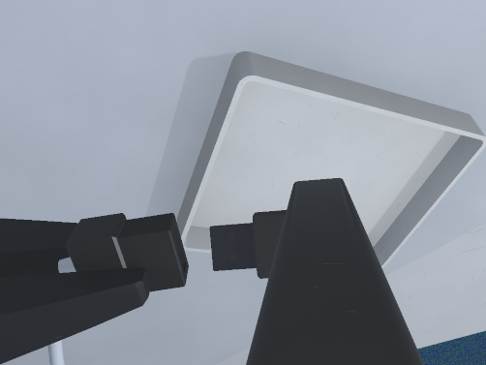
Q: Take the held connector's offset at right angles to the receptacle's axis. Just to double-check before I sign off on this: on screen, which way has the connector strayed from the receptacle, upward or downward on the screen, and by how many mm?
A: Downward, 1.0 mm
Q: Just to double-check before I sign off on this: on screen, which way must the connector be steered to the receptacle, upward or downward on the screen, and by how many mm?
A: Upward, 1.0 mm
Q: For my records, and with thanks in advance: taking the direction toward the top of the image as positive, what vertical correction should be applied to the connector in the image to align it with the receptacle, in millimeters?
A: +1.0 mm
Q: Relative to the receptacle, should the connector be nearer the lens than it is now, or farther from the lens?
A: Nearer
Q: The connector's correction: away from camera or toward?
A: Toward the camera.
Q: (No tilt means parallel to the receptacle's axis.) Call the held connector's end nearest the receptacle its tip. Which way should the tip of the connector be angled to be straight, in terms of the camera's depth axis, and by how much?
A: Toward the camera, 4°
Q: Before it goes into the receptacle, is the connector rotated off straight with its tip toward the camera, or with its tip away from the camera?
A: It's rotated with its tip away from the camera.
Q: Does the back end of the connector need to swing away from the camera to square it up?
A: Yes
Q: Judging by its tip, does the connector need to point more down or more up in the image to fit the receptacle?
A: down
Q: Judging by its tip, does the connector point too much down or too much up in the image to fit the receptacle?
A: up
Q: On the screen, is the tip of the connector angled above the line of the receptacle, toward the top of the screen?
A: Yes
